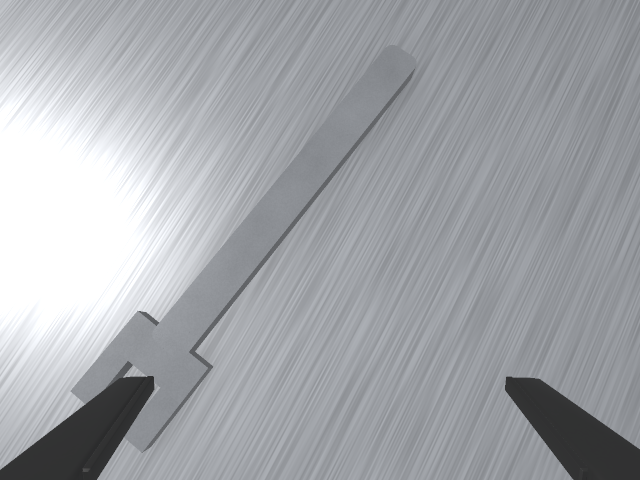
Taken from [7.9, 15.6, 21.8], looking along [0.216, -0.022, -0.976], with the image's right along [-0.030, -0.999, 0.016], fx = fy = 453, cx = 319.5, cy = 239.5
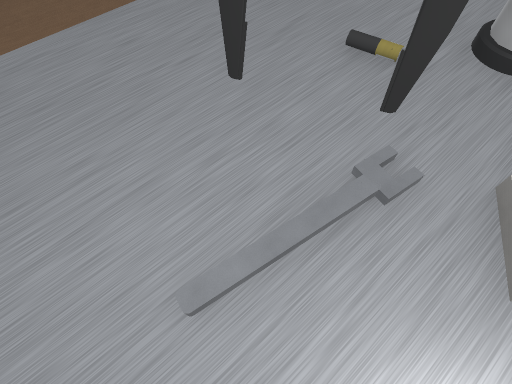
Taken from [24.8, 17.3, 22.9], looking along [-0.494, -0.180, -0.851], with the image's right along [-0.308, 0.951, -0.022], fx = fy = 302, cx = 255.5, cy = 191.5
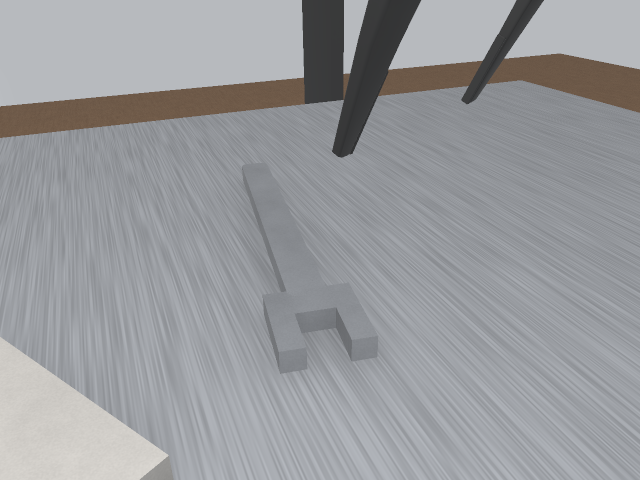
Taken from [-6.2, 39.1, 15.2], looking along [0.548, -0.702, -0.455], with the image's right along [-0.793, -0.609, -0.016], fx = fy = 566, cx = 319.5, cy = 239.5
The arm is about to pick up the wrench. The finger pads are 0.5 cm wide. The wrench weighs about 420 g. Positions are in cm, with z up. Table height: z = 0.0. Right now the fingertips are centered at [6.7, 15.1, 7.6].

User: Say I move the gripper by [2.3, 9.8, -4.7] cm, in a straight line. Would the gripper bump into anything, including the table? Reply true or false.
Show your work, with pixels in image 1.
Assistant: Path of the gripper's tip: [330, 382] to [84, 320]
Height above the table: 7.6 cm to 2.9 cm
Nothing is in the way.
Answer: false
